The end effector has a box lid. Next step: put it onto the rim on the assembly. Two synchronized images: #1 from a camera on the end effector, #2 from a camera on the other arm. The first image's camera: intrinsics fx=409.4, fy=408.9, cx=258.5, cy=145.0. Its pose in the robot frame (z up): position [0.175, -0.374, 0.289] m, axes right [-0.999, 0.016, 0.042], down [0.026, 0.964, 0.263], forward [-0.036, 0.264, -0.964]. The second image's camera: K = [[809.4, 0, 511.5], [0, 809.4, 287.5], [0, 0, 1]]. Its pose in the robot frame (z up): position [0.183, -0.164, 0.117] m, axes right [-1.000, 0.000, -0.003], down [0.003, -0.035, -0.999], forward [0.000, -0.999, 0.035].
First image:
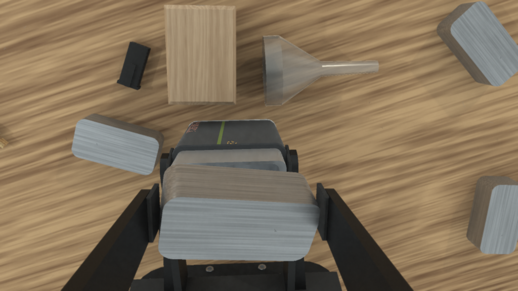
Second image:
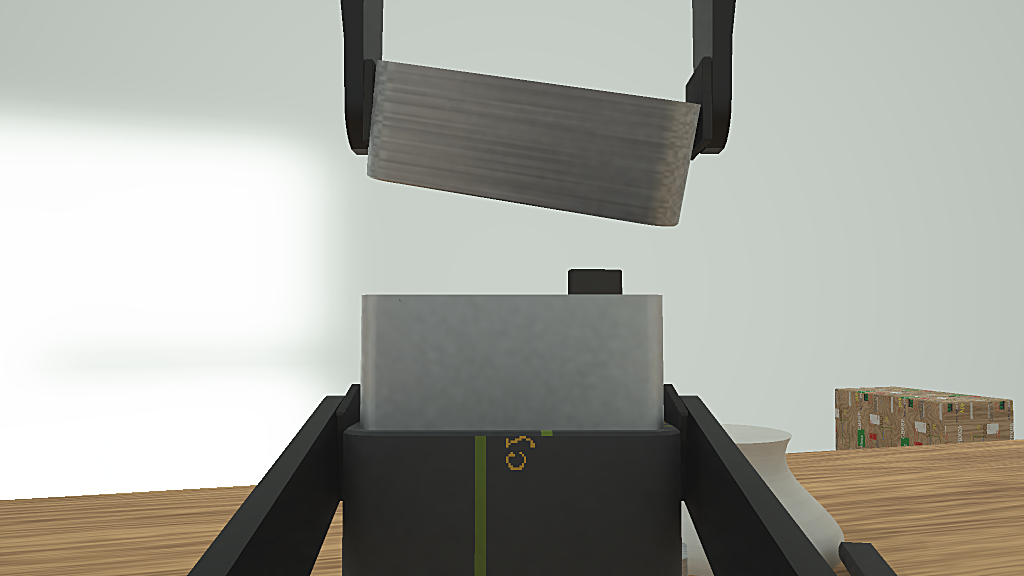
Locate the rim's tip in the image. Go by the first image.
[228, 187]
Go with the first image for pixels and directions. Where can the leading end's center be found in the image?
[234, 196]
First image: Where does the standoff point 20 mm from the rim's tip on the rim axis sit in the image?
[227, 204]
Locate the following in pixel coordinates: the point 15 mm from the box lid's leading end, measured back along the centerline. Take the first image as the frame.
[239, 222]
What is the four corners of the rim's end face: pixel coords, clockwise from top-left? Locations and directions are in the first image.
[168, 163], [286, 160], [286, 209], [172, 213]
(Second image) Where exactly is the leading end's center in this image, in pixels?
[526, 194]
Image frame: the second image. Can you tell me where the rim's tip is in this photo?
[511, 297]
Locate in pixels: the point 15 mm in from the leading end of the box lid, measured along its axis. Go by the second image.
[538, 111]
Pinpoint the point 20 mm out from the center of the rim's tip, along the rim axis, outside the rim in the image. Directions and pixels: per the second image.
[511, 186]
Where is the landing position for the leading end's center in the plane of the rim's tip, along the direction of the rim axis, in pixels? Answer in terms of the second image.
[526, 298]
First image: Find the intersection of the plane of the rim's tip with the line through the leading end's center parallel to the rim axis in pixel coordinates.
[234, 181]
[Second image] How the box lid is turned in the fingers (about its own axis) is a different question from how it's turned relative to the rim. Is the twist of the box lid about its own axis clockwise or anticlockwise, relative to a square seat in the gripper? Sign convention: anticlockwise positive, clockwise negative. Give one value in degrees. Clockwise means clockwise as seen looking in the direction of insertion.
-11
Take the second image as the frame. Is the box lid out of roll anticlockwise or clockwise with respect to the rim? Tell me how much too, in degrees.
clockwise, 11°
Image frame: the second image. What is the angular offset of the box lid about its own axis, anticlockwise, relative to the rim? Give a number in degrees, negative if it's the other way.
-11
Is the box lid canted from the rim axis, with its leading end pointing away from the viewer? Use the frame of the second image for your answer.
yes
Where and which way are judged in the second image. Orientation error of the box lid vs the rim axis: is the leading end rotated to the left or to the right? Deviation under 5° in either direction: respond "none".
left
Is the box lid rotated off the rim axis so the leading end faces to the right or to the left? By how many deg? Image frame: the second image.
left, 8°
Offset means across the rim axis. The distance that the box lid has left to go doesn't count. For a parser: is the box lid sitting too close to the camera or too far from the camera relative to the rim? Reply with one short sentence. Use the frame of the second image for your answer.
It is too far from the camera.
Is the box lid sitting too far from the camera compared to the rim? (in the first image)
No
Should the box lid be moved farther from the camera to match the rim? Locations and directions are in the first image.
Yes
